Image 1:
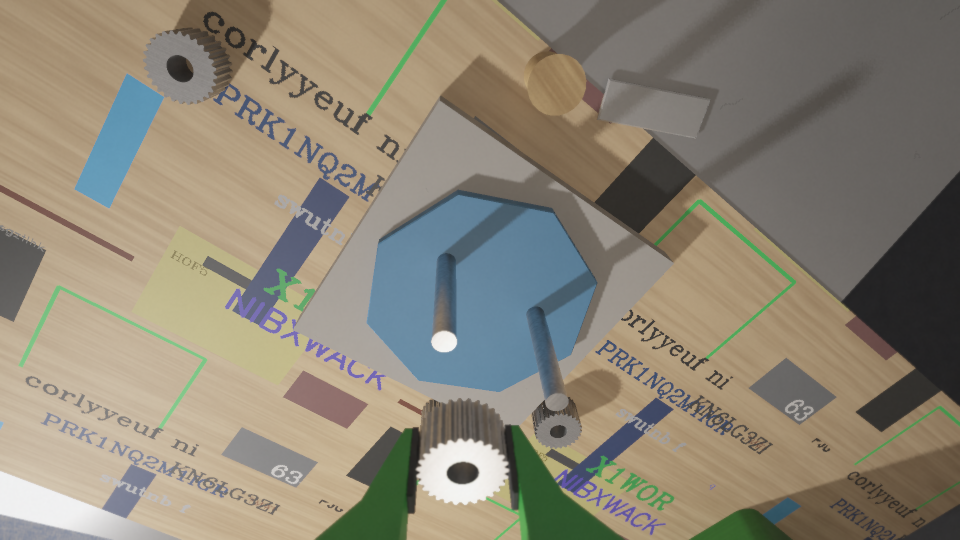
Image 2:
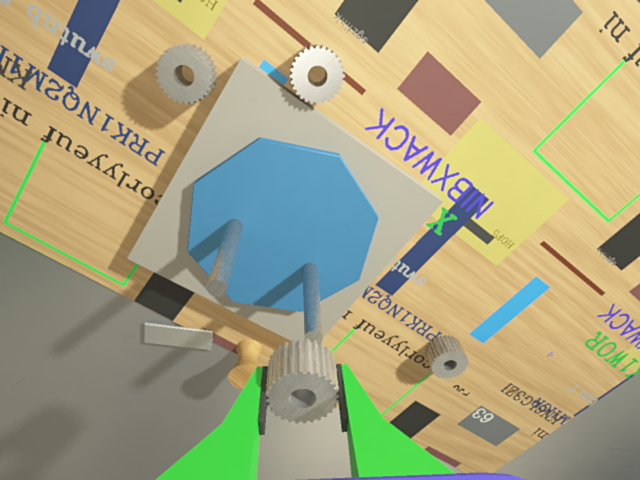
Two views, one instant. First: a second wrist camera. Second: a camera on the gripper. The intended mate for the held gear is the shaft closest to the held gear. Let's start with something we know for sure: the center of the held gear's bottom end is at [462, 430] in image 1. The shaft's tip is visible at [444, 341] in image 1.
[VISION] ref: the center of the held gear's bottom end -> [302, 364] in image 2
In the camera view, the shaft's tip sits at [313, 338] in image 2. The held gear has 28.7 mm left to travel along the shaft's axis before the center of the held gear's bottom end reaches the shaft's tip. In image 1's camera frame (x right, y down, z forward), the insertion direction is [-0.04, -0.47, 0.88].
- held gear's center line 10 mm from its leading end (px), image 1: [462, 456]
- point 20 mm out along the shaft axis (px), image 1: [443, 380]
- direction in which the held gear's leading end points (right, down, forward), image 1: [-0.04, -0.47, 0.88]
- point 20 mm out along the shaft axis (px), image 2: [315, 370]
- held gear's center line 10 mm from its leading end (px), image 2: [302, 385]
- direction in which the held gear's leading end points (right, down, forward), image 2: [-0.04, -0.47, 0.88]
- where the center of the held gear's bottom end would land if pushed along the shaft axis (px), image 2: [301, 316]
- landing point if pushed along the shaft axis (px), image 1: [460, 370]
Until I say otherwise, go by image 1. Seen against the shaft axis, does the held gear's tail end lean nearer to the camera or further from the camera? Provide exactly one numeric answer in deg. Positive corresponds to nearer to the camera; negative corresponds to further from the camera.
0.0
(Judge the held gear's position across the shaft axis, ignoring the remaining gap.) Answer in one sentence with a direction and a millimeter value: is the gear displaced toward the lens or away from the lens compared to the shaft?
It is displaced 12.0 mm away from the lens.
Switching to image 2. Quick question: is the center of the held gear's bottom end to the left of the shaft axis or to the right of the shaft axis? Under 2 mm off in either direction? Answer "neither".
left
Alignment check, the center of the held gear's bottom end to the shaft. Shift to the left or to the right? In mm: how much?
right, 5.2 mm
